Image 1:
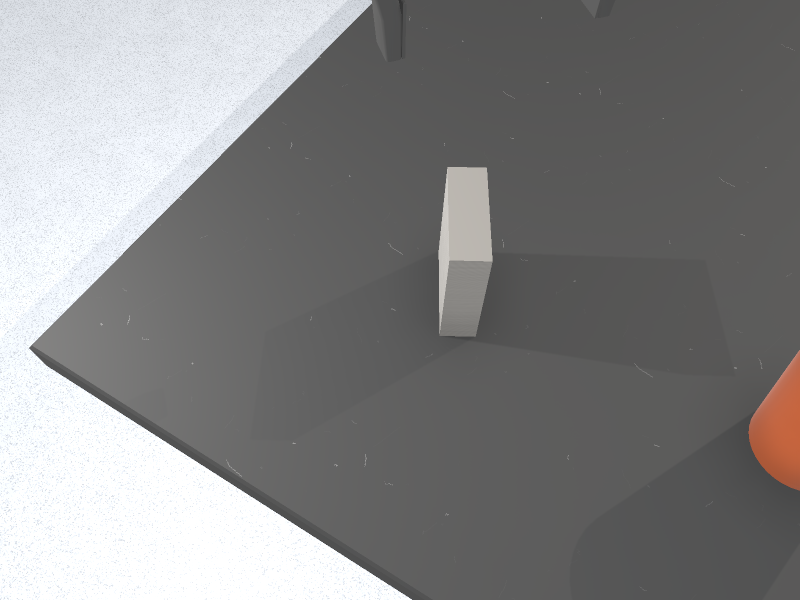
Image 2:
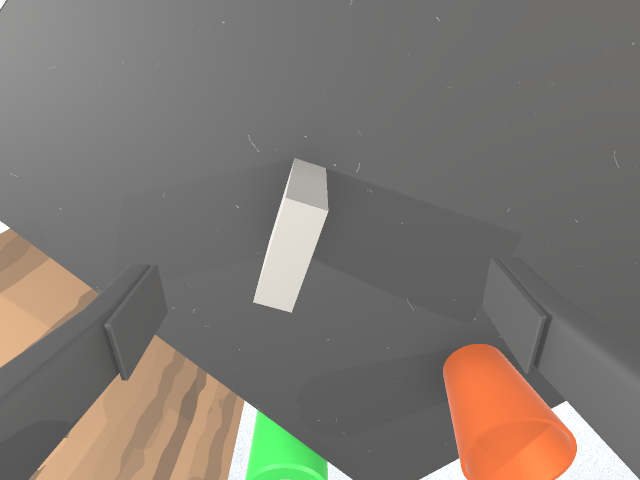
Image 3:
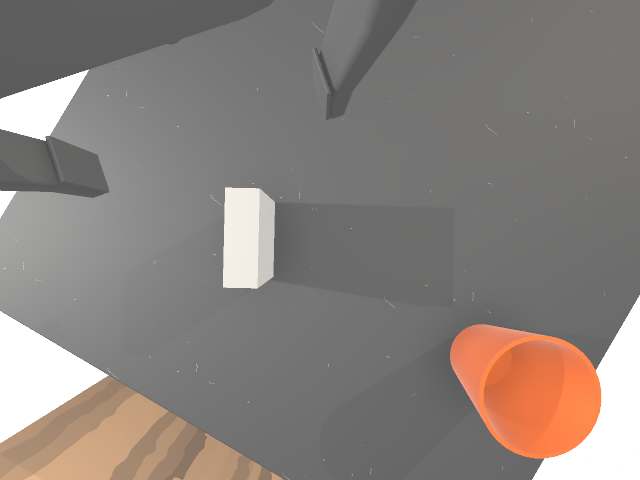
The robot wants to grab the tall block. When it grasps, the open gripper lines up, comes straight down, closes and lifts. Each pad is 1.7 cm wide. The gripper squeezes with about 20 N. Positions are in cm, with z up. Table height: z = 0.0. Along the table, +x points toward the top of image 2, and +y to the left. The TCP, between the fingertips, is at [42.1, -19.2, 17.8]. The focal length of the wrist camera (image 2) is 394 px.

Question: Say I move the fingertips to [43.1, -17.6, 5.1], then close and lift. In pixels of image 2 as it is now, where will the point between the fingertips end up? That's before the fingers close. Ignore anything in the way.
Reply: [294, 156]

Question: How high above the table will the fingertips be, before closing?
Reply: 5.1 cm

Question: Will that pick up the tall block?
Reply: No

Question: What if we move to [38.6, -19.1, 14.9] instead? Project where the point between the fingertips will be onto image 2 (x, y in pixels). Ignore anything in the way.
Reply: [319, 320]

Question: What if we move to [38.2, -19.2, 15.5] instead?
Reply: [323, 337]
